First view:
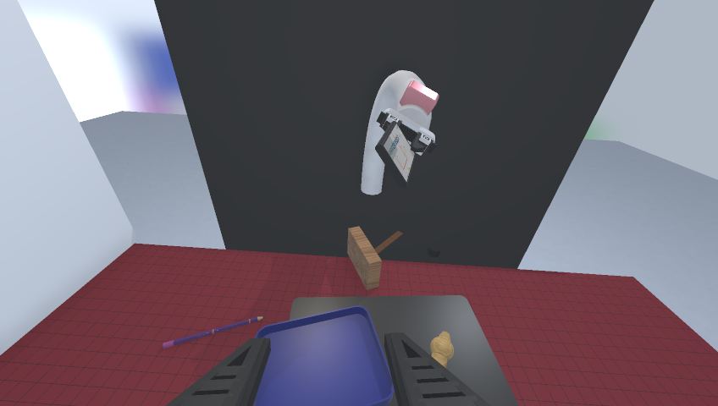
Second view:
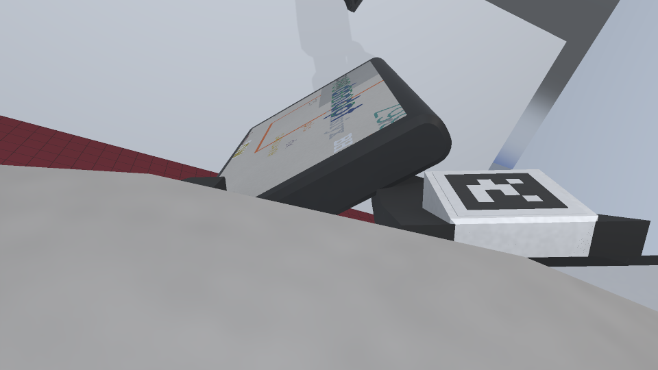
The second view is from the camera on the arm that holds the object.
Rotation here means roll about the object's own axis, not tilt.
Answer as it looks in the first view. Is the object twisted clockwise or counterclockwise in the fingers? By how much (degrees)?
28° clockwise
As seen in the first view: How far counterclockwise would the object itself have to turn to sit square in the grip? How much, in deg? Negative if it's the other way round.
28
